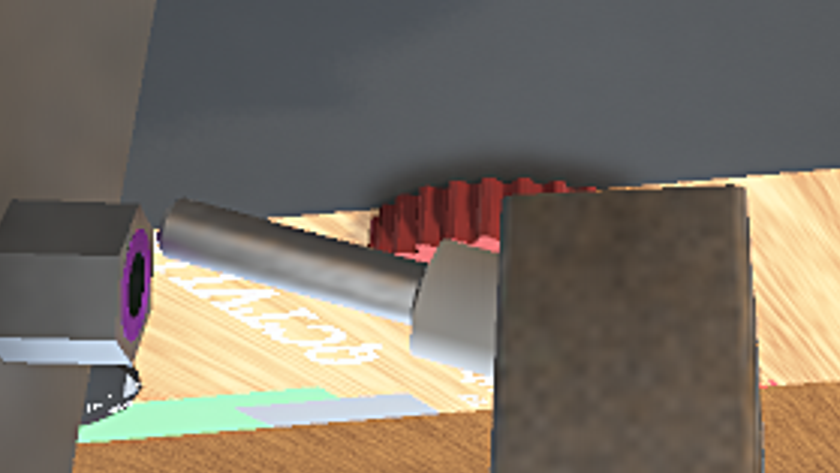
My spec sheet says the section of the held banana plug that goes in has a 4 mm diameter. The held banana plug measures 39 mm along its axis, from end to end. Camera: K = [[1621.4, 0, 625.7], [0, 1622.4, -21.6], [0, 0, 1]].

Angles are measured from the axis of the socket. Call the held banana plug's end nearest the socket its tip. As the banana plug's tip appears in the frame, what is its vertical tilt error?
Tip tilted up
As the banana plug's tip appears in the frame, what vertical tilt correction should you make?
Tip tilted down
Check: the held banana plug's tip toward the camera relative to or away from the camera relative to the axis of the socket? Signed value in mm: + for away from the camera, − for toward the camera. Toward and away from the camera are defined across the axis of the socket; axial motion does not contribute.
0.0
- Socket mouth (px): [135, 284]
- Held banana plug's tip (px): [167, 225]
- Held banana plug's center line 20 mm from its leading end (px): [460, 305]
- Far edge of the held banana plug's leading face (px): [174, 226]
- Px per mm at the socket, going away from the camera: 3.8
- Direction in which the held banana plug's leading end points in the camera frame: [-0.96, -0.23, 0.13]
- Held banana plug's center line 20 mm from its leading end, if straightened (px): [476, 235]
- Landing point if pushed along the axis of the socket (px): [141, 224]
